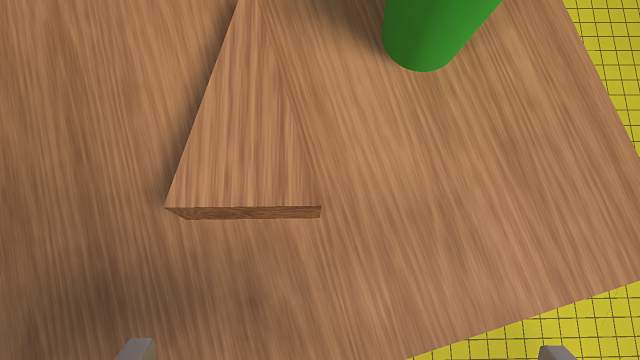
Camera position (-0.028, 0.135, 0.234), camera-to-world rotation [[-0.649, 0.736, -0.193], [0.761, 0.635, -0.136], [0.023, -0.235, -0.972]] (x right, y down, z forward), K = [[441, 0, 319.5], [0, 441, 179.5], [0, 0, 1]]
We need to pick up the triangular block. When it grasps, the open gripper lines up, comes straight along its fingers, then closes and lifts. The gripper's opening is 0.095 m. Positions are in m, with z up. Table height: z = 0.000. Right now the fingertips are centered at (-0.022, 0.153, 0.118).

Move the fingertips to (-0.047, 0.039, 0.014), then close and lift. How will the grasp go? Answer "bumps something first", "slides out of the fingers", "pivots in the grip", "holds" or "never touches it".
bumps something first

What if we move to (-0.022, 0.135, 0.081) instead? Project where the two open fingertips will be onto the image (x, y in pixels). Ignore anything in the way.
(153, 296) and (438, 302)

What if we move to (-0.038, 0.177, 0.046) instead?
(285, 334) and (519, 338)

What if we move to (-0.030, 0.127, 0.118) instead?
(103, 257) and (470, 264)

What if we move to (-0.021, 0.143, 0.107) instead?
(136, 322) and (484, 329)

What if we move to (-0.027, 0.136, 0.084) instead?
(162, 289) and (450, 294)

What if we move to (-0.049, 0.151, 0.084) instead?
(241, 266) and (524, 271)
